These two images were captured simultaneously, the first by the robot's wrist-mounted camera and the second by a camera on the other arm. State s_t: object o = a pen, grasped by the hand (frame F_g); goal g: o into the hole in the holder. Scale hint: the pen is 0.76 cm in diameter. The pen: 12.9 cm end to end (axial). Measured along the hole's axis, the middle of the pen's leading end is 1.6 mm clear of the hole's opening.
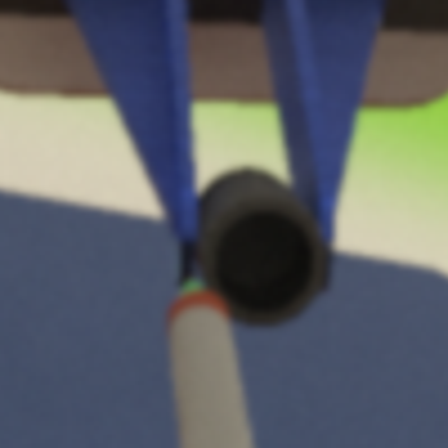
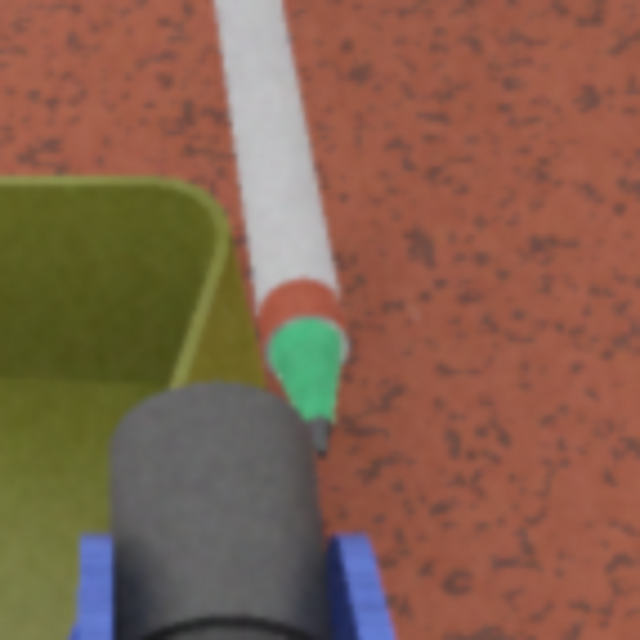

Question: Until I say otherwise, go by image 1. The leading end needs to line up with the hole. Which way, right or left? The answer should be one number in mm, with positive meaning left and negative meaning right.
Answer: -9.7
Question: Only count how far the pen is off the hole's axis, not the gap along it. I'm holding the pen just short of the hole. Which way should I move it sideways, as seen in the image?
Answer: Right.
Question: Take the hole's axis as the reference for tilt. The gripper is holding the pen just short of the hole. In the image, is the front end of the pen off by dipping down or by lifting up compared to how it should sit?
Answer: up
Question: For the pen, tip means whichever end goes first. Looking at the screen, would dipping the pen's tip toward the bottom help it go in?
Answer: Yes
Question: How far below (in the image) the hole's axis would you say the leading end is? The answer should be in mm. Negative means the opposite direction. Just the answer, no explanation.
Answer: 1.9
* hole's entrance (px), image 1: (264, 262)
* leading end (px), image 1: (191, 280)
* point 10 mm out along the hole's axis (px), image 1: (270, 275)
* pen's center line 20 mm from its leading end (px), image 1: (199, 336)
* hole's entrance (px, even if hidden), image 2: (211, 449)
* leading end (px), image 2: (323, 453)
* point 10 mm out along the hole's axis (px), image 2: (206, 361)
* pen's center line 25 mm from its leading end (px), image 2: (294, 283)
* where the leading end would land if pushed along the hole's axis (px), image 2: (324, 467)
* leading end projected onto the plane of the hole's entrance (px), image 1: (191, 278)
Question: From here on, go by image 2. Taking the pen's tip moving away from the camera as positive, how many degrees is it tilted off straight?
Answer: -9°
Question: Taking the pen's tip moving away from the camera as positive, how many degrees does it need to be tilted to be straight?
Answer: 9°
